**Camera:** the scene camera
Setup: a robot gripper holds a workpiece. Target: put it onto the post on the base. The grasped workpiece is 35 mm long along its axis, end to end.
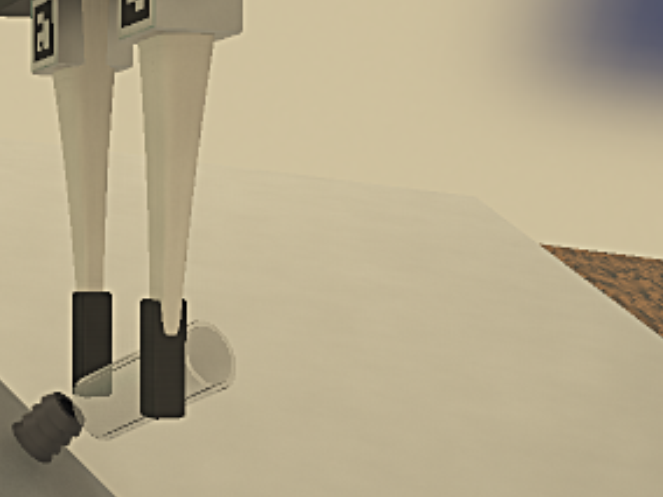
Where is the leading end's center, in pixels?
(98, 408)
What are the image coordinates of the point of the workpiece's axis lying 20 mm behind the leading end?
(159, 379)
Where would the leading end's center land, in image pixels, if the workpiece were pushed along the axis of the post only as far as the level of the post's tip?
(82, 422)
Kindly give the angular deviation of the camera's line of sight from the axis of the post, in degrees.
70
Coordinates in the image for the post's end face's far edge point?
(74, 403)
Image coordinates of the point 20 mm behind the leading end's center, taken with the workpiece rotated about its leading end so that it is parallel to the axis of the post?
(163, 348)
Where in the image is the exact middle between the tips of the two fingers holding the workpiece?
(125, 405)
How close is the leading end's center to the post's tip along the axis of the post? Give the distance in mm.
4.9 mm
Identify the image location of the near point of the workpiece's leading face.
(77, 422)
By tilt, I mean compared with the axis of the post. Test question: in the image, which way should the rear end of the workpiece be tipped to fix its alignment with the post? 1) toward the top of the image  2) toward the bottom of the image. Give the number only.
1
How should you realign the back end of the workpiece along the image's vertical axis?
Tilt it up
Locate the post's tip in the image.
(69, 407)
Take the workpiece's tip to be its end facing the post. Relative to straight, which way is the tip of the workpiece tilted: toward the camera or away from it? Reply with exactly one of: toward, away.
away
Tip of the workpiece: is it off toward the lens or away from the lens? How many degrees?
Away from the lens, 28°
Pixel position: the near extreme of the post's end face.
(64, 412)
